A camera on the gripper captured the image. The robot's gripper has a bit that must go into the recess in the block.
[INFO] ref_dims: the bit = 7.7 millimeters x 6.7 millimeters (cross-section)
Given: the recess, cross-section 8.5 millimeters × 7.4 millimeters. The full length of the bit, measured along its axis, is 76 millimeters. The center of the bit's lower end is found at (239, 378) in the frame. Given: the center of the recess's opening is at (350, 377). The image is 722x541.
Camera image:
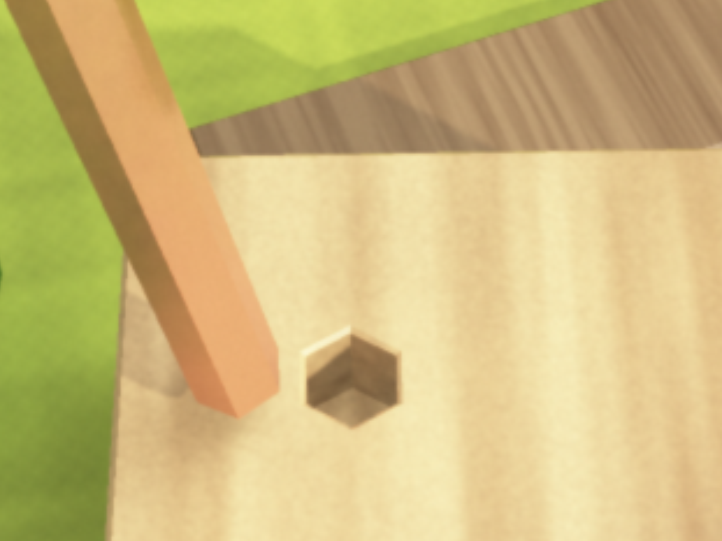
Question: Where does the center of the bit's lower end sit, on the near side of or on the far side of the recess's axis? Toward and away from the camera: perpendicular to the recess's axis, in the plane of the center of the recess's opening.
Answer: Near side
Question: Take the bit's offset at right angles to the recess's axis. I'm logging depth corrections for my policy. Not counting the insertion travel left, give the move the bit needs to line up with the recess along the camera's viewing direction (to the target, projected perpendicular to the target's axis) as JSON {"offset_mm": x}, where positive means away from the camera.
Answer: {"offset_mm": 0.9}
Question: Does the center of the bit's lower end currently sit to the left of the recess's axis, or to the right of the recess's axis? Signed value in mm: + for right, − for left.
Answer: -8.9
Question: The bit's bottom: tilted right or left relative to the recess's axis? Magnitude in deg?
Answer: Right, 9.3 deg
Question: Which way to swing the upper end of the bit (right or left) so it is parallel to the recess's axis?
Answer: Right
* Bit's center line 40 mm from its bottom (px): (107, 82)
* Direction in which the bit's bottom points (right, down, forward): [0.24, 0.66, 0.71]
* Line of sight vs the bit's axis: 31.8 deg
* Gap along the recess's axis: 2.6 mm
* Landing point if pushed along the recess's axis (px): (240, 394)
